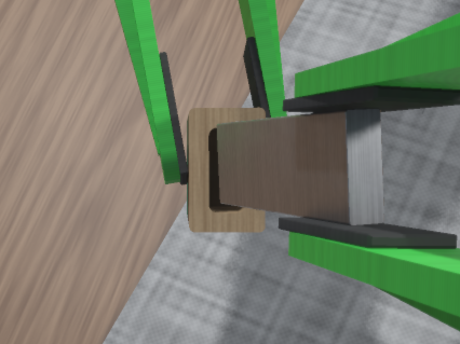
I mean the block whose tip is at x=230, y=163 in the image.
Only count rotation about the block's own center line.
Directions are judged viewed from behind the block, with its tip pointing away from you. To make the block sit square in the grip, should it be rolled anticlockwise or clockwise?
Clockwise
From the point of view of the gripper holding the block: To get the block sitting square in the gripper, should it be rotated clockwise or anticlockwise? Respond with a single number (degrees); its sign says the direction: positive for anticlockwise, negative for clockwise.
-5
